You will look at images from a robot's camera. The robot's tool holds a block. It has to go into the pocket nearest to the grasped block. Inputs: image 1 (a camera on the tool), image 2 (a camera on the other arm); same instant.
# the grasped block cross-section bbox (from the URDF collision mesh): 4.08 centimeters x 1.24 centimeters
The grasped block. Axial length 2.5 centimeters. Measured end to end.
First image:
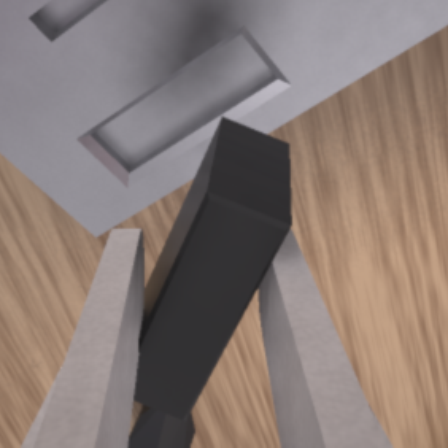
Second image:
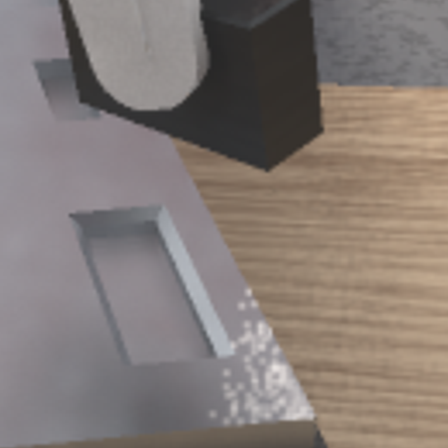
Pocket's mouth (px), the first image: [181, 112]
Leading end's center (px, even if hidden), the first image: [212, 219]
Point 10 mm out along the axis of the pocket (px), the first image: [180, 139]
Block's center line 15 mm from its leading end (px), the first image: [203, 273]
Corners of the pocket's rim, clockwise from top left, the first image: [88, 140], [241, 38], [279, 83], [128, 178]
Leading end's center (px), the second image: [195, 120]
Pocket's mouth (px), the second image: [145, 278]
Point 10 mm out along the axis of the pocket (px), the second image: [147, 228]
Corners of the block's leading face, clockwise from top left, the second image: [85, 104], [132, 75], [317, 137], [268, 172]
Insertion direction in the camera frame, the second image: [0.06, 0.84, 0.54]
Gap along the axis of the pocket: 28.4 mm
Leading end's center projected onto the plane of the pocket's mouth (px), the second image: [185, 267]
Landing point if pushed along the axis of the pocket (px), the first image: [209, 130]

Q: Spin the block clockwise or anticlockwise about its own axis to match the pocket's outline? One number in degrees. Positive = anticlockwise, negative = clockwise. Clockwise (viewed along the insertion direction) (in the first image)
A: -32

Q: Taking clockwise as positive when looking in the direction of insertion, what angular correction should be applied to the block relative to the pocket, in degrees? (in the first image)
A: 32°

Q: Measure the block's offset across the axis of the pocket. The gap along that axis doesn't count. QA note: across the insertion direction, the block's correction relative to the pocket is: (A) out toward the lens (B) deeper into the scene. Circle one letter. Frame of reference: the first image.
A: A

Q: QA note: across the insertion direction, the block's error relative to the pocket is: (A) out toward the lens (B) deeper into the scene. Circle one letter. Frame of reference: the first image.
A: B

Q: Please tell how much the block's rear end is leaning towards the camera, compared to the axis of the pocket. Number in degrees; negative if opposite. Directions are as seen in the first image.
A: 8

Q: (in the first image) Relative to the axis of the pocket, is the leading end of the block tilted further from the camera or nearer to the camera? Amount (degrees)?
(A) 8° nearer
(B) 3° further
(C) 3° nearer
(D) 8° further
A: D

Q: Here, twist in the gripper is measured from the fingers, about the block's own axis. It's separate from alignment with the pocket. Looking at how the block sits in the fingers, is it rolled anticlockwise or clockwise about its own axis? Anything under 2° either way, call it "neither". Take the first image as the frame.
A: Clockwise

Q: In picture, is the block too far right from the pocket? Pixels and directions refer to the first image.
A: Yes

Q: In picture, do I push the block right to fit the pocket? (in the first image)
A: No

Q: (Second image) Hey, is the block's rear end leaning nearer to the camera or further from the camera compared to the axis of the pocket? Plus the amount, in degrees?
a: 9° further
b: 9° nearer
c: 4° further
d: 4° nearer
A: d

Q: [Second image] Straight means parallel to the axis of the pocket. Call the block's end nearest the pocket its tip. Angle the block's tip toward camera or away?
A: toward
